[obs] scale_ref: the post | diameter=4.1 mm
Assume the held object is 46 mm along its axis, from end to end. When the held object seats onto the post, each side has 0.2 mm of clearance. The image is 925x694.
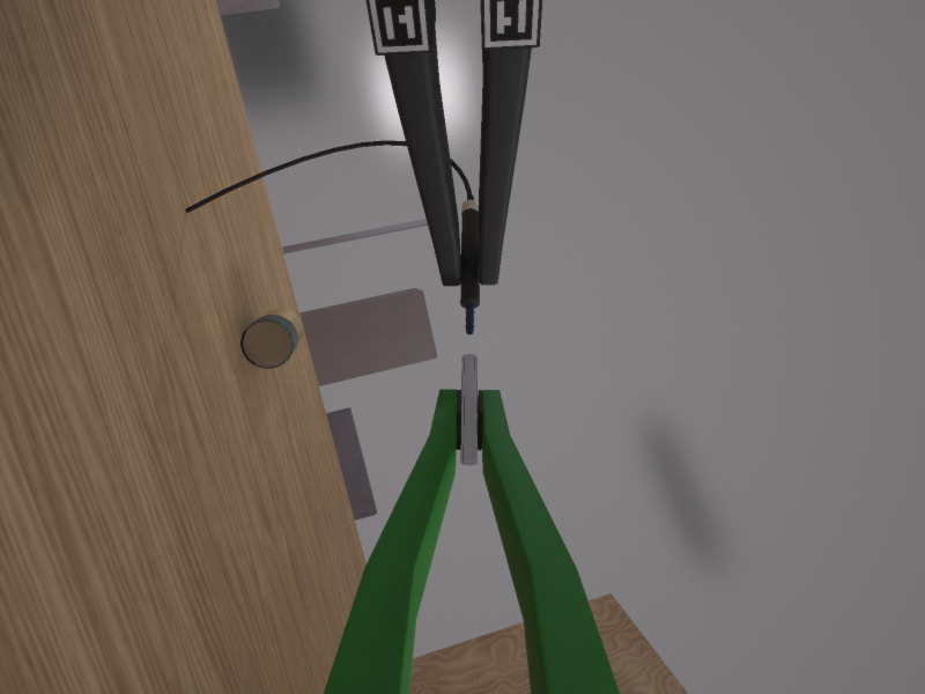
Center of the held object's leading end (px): [469, 357]
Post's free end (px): [469, 332]
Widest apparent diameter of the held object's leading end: 16 px
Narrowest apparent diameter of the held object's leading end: 7 px
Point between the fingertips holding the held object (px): [469, 408]
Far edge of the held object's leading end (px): [469, 360]
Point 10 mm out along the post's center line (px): [469, 352]
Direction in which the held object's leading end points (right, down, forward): [0.01, -0.87, 0.48]
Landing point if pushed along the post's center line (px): [469, 331]
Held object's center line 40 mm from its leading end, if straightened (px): [469, 448]
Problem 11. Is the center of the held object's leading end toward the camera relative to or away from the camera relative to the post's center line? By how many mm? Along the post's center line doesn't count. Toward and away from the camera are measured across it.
Toward, 1 mm
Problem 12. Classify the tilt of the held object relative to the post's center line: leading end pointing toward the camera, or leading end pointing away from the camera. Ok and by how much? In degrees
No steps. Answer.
0 degrees
